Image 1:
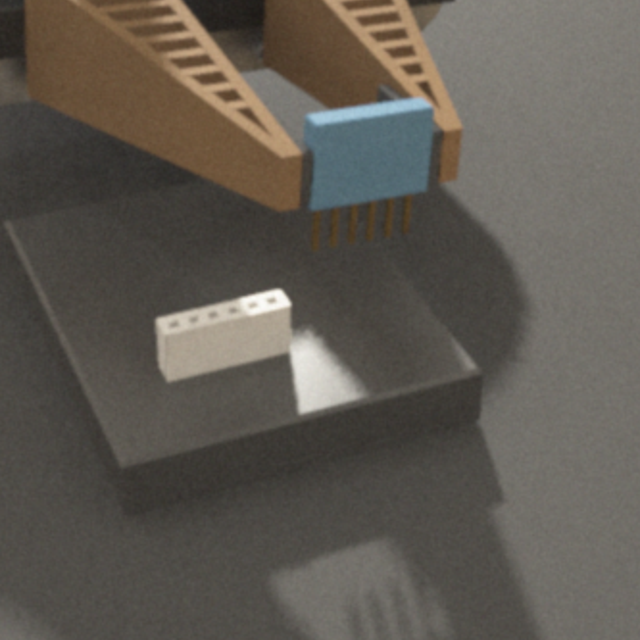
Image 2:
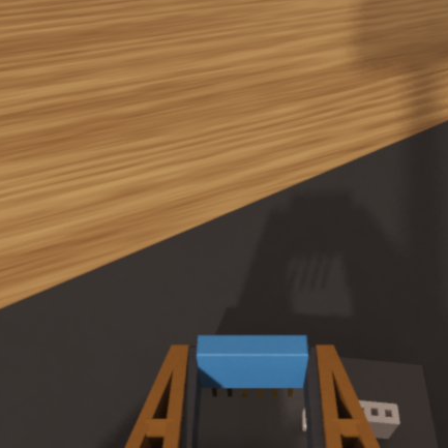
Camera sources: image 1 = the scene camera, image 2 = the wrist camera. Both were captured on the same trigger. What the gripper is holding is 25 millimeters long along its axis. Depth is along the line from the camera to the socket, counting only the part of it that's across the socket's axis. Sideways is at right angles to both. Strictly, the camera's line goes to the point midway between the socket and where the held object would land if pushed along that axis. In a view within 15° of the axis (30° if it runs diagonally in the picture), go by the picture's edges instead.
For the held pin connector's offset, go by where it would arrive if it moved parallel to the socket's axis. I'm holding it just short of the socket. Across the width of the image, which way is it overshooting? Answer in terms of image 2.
To the left.
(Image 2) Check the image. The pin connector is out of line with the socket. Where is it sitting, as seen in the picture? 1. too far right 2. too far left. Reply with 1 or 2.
2
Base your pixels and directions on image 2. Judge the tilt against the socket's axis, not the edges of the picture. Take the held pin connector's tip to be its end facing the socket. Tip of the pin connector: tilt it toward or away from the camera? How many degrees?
Toward, 3.5°
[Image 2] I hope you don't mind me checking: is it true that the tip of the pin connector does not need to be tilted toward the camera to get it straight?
No
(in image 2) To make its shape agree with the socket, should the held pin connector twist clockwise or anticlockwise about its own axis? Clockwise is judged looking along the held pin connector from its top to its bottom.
Clockwise
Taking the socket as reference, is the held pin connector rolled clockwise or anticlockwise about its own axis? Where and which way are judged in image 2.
Anticlockwise
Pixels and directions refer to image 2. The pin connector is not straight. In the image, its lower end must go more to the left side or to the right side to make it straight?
left
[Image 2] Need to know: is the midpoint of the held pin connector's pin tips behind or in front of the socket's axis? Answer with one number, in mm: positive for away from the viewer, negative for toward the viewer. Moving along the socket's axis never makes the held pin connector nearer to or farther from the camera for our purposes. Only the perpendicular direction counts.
-11
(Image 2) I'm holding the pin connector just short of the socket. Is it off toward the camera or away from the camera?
It's off toward the camera.
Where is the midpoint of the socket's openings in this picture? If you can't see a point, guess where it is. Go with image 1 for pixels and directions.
[223, 312]
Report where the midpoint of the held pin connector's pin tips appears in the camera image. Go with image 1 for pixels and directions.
[359, 241]
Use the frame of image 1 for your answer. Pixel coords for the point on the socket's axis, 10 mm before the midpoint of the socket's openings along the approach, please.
[221, 262]
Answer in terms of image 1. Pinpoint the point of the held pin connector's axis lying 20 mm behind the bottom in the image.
[368, 136]
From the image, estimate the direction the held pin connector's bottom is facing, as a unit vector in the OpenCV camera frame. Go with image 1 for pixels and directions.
[-0.06, 0.88, 0.48]
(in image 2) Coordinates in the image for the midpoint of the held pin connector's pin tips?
[252, 394]
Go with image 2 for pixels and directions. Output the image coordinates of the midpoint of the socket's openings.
[353, 409]
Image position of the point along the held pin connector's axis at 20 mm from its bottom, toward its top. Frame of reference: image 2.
[252, 355]
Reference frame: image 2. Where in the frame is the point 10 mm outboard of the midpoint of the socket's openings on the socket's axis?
[363, 392]
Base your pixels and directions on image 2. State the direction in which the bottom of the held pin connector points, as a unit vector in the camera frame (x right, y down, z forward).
[0.00, 0.68, 0.73]
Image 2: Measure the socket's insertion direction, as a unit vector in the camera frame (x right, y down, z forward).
[-0.09, 0.70, 0.71]
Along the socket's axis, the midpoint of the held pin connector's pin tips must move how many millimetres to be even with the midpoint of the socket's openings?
7 mm
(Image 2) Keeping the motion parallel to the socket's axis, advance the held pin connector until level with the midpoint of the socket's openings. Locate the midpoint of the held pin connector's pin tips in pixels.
[250, 406]
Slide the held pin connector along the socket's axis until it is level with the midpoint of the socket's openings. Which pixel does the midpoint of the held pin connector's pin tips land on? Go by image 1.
[359, 274]
